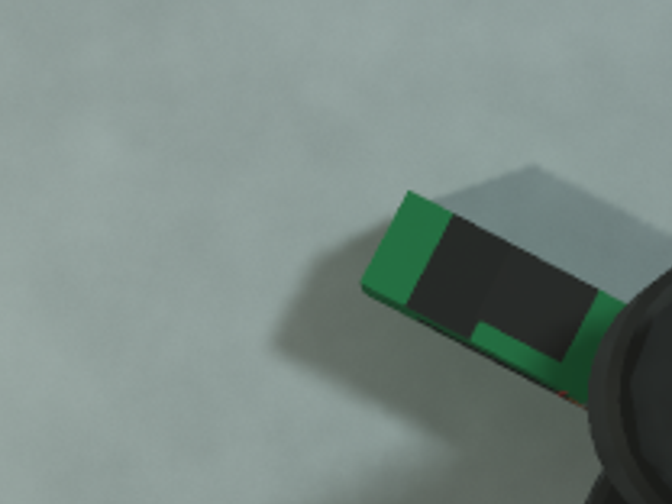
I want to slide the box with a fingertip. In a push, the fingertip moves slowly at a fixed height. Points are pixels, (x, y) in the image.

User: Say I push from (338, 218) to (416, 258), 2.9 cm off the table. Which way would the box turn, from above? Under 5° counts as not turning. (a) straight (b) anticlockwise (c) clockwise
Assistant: a

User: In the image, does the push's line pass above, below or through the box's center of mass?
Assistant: Through it

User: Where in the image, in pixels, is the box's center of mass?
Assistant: (508, 307)

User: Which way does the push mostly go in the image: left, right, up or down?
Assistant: right
